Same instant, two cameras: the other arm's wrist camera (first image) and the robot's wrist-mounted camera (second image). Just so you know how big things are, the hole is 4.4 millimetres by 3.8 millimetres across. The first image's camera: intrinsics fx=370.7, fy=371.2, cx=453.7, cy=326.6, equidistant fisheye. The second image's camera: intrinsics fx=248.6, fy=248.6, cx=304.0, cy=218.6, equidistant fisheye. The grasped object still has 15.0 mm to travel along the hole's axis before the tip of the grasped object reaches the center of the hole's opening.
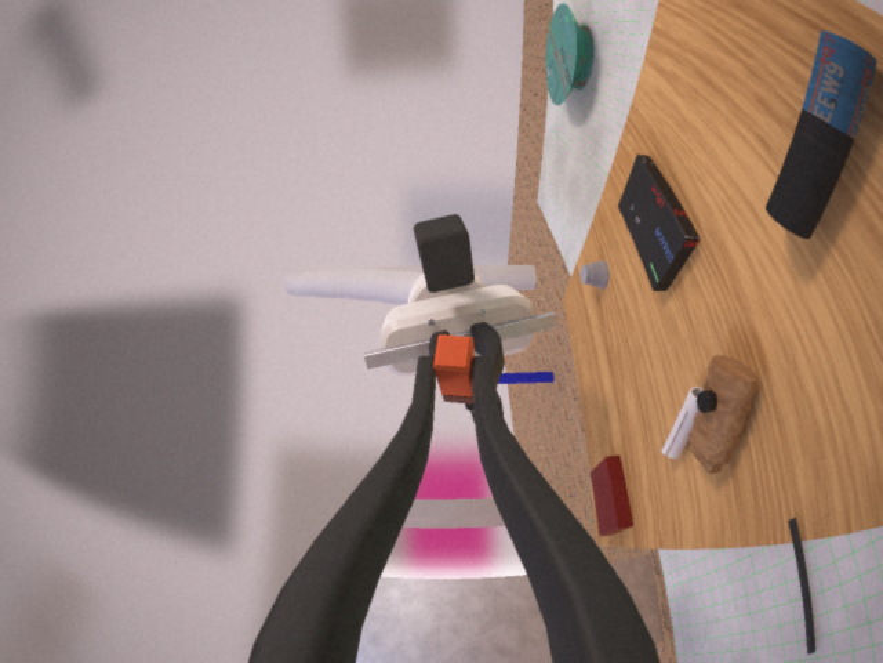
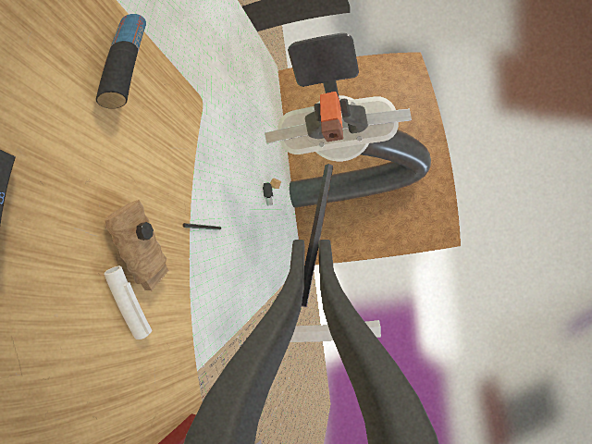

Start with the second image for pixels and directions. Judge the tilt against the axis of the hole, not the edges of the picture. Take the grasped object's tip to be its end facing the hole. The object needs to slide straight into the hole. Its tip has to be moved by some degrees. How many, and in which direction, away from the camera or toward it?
13.5 degrees, toward the camera.

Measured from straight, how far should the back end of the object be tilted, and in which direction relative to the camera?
13.5°, away from the camera

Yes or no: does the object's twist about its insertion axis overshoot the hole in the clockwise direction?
Yes

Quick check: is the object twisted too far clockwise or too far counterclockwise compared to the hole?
clockwise

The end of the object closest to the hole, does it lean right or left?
It leans right.

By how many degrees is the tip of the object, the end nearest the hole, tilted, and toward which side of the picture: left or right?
9.8° to the right

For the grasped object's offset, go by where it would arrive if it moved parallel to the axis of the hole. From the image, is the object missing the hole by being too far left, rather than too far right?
Yes

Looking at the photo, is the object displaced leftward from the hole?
Yes
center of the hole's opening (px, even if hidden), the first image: (459, 388)
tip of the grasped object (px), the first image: (470, 405)
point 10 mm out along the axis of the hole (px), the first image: (461, 399)
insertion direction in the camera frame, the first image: [-0.08, -0.50, -0.86]
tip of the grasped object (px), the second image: (329, 166)
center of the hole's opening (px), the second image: (332, 136)
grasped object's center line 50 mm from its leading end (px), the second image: (306, 280)
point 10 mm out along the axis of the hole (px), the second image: (333, 155)
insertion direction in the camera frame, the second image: [0.00, -0.97, 0.24]
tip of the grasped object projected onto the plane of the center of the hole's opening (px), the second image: (327, 137)
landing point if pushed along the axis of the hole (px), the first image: (468, 389)

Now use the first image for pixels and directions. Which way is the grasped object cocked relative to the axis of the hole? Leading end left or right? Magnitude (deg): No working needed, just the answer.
left, 10.1°

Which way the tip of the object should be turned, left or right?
It should be turned to the right.
